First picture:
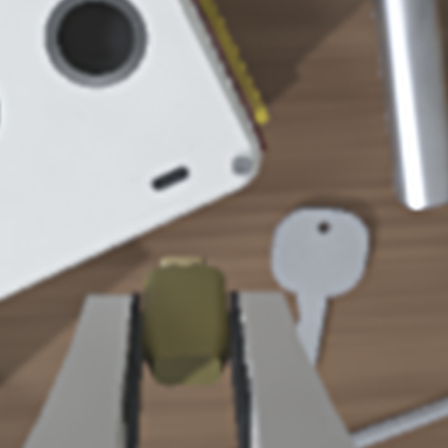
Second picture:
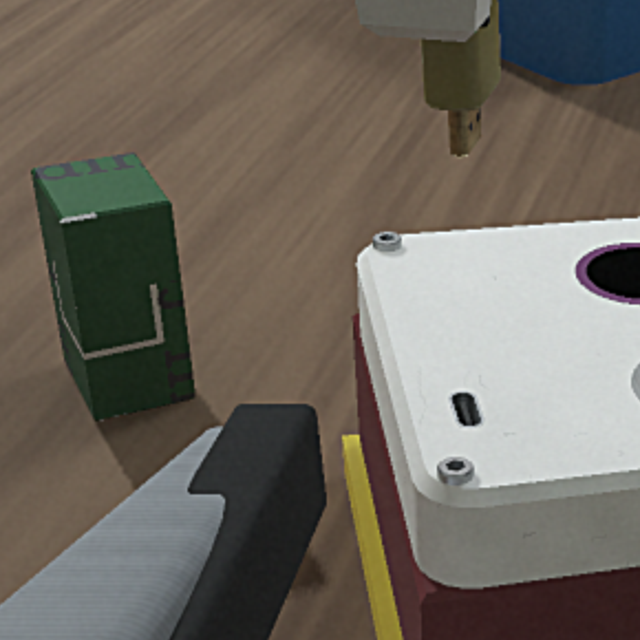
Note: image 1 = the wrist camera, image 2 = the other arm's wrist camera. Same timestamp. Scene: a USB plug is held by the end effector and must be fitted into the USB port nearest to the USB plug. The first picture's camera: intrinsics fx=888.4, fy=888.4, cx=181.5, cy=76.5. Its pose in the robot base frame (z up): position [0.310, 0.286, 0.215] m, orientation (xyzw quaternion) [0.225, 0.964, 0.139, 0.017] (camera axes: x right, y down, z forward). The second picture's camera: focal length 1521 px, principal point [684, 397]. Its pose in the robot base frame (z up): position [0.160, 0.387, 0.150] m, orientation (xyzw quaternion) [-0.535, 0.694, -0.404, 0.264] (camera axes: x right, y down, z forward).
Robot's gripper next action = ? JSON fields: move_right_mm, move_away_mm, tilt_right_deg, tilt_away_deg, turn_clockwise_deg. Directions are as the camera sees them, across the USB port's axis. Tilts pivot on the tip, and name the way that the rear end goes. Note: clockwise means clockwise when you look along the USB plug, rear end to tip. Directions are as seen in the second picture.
{"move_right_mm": -0.4, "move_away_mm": 2.0, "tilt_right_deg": 2, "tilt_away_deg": -2, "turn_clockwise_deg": -25}
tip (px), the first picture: [184, 262]
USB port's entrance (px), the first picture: [170, 178]
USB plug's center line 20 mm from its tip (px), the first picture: [185, 327]
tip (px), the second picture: [466, 146]
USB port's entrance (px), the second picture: [466, 409]
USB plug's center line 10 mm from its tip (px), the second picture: [462, 69]
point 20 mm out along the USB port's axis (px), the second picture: [464, 285]
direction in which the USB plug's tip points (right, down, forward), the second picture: [-0.03, 0.86, 0.51]
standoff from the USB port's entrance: 41 mm
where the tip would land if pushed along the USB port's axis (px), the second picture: [469, 417]
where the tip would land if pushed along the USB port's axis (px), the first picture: [178, 174]
